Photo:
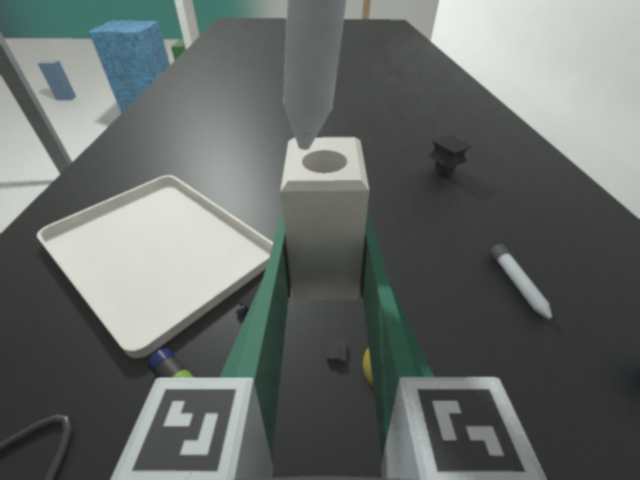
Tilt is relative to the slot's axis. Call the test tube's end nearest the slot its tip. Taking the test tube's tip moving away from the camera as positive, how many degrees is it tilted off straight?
-5.4°
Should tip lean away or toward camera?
away
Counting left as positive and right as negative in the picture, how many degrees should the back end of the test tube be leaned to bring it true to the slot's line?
7.6°
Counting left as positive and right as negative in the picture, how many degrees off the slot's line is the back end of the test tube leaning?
-7.6°
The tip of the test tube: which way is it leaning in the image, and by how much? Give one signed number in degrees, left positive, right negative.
7.6°
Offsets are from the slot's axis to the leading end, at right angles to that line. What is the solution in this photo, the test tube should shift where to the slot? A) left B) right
B
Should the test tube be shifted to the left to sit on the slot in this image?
No
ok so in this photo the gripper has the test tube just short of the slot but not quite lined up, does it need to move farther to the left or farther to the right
farther to the right
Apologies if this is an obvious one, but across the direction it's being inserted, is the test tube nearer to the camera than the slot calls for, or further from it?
nearer
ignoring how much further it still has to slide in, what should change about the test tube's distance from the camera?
make it farther
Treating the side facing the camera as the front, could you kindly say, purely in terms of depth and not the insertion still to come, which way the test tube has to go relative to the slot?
Toward the back
